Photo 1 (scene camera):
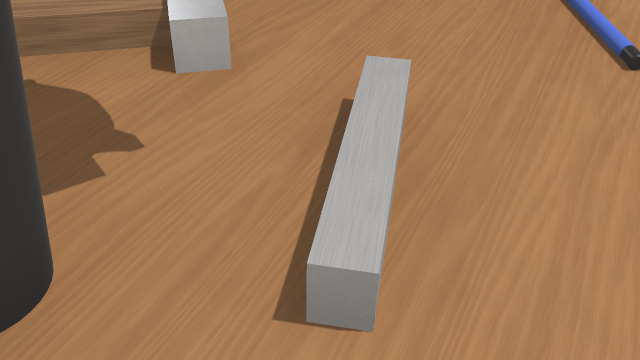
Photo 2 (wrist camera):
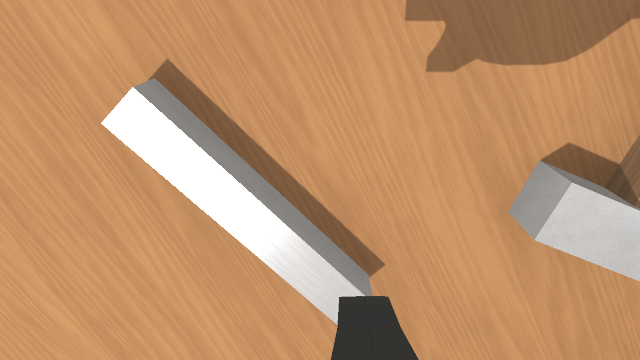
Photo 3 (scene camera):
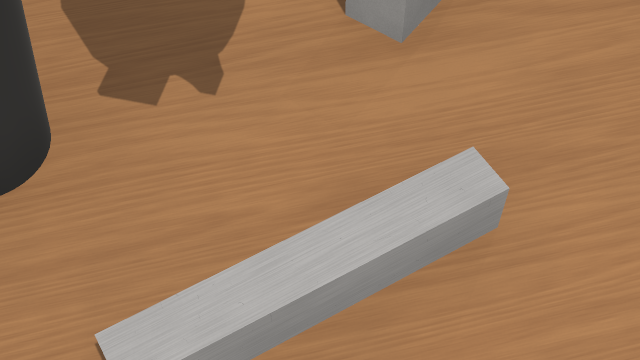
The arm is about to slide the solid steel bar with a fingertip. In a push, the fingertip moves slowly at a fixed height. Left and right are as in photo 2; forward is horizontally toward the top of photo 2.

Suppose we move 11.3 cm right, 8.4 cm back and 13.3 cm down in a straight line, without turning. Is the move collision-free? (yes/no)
no
